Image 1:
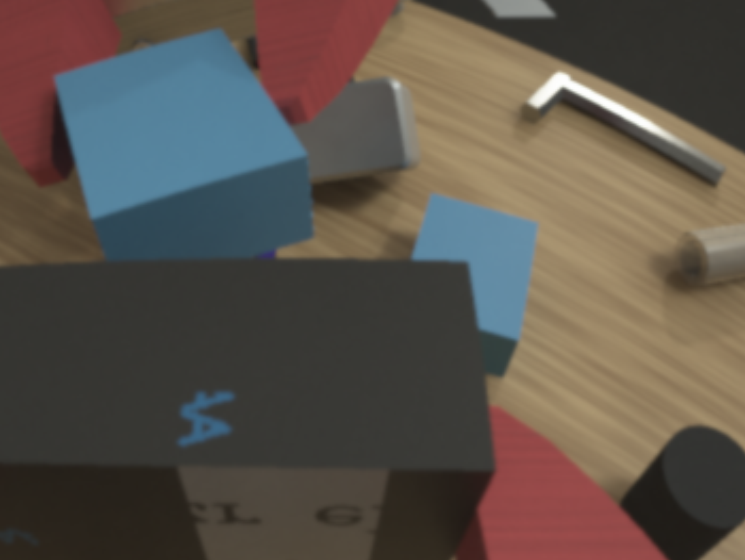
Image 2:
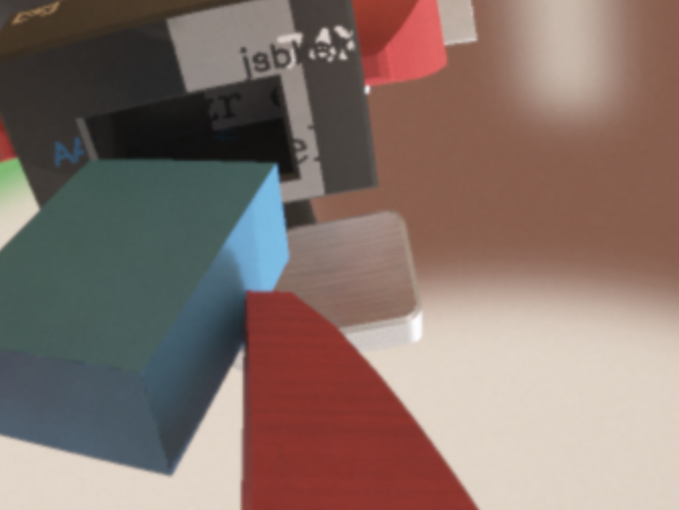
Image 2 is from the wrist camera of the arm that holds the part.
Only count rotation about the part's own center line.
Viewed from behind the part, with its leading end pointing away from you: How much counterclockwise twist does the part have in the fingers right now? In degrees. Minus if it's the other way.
12
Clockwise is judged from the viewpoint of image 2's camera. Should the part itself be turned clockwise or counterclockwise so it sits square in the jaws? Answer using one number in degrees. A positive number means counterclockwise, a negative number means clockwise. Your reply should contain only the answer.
-12
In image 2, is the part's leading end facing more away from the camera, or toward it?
away
